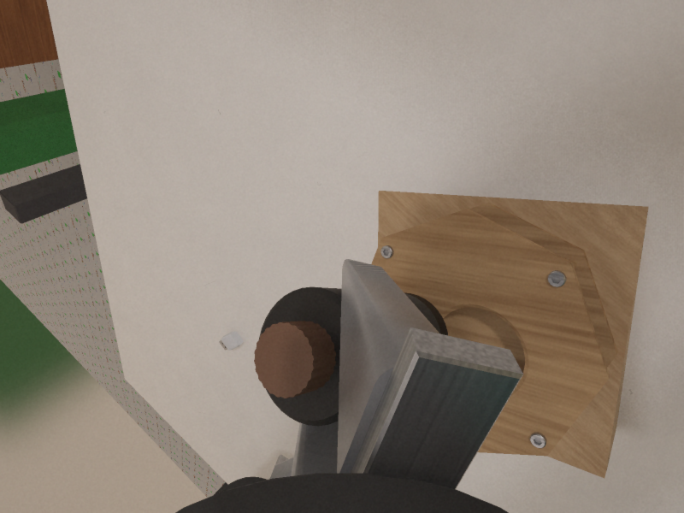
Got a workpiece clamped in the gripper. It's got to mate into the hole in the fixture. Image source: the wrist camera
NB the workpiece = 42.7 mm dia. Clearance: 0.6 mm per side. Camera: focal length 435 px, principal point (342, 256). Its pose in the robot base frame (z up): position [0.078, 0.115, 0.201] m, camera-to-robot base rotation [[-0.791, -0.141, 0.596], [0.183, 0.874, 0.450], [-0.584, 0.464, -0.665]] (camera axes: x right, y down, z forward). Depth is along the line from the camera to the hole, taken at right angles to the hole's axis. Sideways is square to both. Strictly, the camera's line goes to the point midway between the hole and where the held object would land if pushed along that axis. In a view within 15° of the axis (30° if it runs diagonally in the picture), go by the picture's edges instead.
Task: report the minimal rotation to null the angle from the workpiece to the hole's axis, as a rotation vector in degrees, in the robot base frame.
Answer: [-18, 6, 2]
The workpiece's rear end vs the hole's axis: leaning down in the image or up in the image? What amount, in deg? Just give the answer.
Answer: 7 degrees up
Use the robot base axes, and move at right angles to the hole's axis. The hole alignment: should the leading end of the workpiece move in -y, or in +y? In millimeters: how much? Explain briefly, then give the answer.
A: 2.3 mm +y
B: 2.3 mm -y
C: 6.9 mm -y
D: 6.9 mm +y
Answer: Move down in the image ≈ 25.2 mm, along [-0.75, 0.63, 0.19]
Move away from the camera ≈ -12.4 mm, along [0.66, 0.72, 0.21]
y: 25.2 × 0.63 + -12.4 × 0.72 = 6.9 mm
Answer: D
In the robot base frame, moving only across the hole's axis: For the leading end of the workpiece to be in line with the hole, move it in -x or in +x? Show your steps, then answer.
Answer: Move down in the image ≈ 25.2 mm, along [-0.75, 0.63, 0.19]
Move away from the camera ≈ -12.4 mm, along [0.66, 0.72, 0.21]
x: 25.2 × -0.75 + -12.4 × 0.66 = -27.1 mm
Answer: -x
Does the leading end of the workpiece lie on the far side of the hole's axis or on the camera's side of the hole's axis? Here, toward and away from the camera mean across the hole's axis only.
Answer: Far side
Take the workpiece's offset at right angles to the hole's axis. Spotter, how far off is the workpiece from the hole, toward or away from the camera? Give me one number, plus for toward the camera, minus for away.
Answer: -12.4 mm
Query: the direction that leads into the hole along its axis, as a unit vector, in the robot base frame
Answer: [0.00, 0.28, -0.96]
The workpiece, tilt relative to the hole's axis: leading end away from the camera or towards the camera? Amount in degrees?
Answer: 18 degrees away
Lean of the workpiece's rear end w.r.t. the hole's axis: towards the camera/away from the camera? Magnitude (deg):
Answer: 18 degrees towards
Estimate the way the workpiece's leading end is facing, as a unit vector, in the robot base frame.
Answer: [0.11, 0.56, -0.82]
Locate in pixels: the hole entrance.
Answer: (475, 352)
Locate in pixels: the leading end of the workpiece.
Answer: (405, 338)
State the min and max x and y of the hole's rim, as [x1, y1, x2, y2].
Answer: [433, 308, 523, 396]
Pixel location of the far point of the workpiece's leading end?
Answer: (375, 360)
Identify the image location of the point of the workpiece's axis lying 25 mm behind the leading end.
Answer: (383, 342)
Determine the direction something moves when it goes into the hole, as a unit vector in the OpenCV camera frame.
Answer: [0.61, -0.20, 0.77]
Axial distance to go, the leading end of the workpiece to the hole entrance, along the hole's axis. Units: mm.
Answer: 19.4 mm
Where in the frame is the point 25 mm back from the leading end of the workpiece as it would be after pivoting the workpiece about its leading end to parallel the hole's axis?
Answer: (376, 358)
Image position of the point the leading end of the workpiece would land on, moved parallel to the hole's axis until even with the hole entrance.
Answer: (424, 325)
